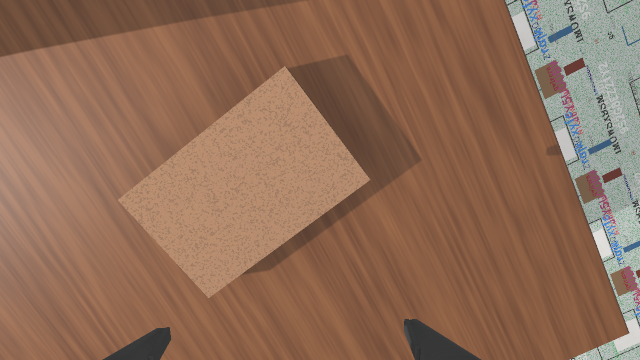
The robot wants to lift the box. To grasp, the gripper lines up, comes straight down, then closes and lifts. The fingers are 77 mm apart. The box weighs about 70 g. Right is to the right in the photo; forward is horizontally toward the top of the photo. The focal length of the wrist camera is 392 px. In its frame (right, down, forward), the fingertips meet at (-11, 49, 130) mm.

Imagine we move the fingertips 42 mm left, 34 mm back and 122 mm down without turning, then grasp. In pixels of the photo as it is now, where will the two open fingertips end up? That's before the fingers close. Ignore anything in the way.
(175, 266) and (294, 262)

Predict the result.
It slips out as the fingers close.

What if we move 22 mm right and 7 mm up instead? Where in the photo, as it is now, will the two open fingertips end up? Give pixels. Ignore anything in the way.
(234, 346) and (479, 337)

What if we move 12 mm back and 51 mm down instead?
(211, 287) and (377, 282)
